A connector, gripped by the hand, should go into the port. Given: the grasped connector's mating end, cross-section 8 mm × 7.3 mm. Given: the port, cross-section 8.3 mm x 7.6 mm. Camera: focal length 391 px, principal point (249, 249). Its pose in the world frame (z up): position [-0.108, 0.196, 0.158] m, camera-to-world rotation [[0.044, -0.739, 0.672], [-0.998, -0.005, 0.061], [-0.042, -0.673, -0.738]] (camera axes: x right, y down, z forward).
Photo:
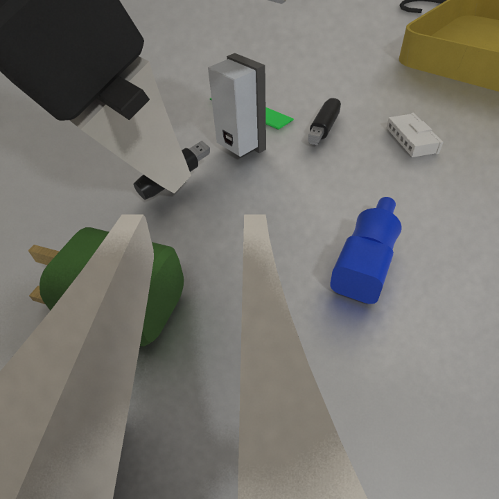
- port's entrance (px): (228, 138)
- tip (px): (206, 147)
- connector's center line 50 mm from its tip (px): (143, 189)
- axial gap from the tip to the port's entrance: 1.8 cm
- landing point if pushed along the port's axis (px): (227, 136)
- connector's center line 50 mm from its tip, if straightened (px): (140, 182)

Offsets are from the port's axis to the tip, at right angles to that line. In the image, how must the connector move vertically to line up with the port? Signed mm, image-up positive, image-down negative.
-1 mm

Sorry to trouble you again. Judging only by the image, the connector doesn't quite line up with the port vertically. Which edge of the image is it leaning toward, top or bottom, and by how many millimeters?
Top, 1 mm

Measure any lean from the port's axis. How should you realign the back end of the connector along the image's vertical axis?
Tilt it up

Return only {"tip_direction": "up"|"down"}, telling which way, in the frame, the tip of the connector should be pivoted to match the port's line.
{"tip_direction": "down"}

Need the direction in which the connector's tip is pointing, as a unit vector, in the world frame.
[0.71, -0.70, 0.11]

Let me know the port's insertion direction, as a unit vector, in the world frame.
[0.71, -0.70, 0.00]

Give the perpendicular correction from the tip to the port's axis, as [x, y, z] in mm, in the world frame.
[-0.2, -0.2, -1.3]

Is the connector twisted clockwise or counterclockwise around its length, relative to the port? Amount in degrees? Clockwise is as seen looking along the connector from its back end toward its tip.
Can't tell exactly from this view: probably between 21 degrees clockwise and 16 degrees counterclockwise. A closer look or another angle would help.
